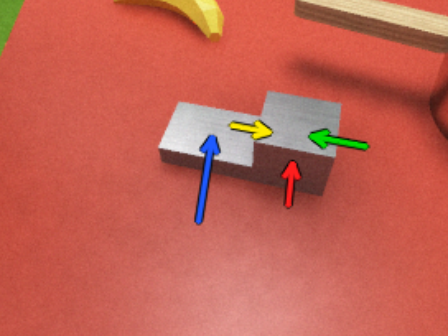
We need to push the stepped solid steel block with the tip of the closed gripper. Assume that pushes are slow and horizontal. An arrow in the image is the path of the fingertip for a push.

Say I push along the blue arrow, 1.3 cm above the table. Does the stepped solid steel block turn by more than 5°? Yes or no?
Yes
